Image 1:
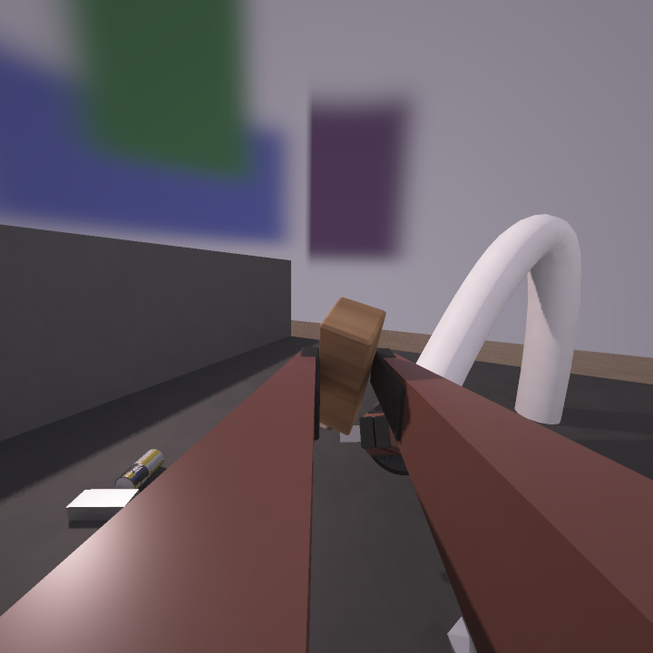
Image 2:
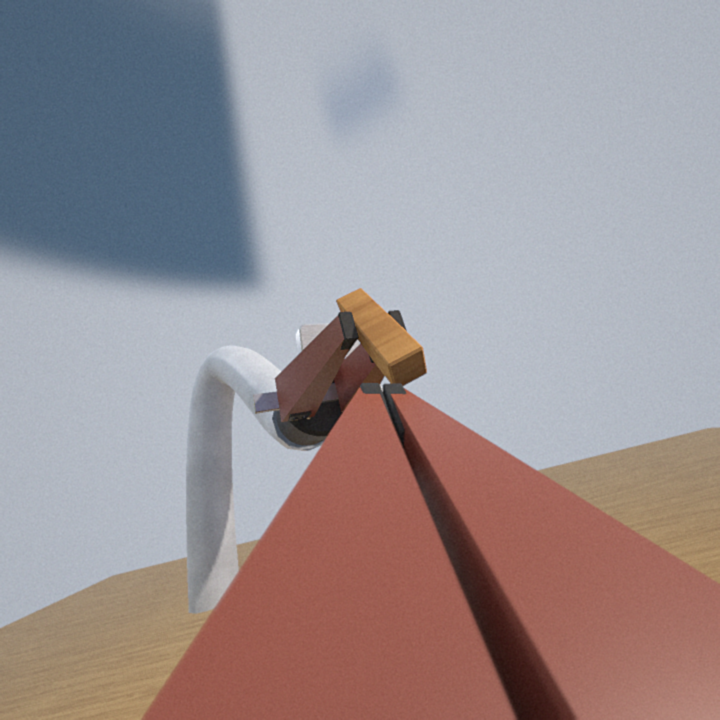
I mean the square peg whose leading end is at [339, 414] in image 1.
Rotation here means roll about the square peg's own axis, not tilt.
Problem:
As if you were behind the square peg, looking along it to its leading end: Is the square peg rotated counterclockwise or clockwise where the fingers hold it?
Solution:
clockwise

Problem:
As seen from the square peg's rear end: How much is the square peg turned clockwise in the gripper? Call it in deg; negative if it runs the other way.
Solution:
27

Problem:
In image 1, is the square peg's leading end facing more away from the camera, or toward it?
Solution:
away
